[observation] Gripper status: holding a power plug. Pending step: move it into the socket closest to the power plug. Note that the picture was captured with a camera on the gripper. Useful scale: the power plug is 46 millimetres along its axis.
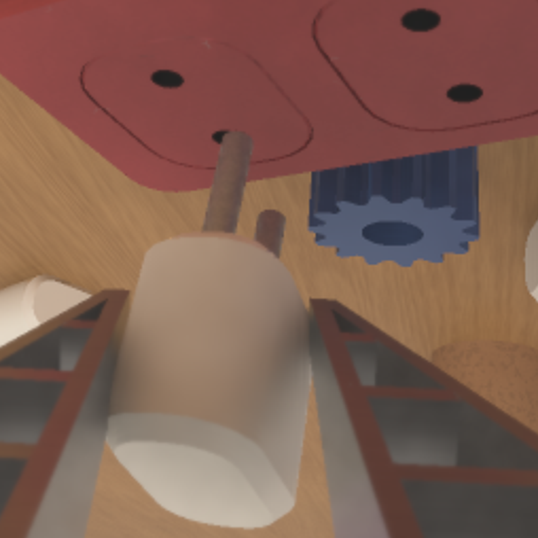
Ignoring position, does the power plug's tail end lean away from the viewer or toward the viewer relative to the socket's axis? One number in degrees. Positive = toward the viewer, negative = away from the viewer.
+8

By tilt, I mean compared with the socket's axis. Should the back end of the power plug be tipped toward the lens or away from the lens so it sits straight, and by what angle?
Away from the lens, 8°

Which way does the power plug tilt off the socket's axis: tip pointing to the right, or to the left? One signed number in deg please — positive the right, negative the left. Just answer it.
+5

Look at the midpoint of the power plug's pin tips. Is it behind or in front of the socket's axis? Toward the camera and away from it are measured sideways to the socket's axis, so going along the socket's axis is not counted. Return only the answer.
In front

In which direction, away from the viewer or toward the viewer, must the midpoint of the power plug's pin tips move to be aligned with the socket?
Away

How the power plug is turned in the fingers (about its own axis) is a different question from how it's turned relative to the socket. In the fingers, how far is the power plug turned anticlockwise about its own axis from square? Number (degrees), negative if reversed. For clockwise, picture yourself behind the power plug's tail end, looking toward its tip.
+18

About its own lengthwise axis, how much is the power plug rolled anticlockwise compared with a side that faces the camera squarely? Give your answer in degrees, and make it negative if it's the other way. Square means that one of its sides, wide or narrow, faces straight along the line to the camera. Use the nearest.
+22

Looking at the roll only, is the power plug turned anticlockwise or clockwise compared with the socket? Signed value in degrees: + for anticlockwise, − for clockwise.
-11

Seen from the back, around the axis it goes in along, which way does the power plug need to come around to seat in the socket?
Counterclockwise
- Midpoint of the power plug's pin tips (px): (256, 178)
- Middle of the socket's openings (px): (198, 109)
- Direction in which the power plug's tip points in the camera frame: [0.20, -0.78, 0.59]
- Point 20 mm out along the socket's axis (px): (183, 222)
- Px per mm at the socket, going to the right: 6.2

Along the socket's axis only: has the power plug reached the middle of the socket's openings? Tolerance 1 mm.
No
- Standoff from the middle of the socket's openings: 14.3 mm
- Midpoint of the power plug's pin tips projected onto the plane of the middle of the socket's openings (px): (264, 97)
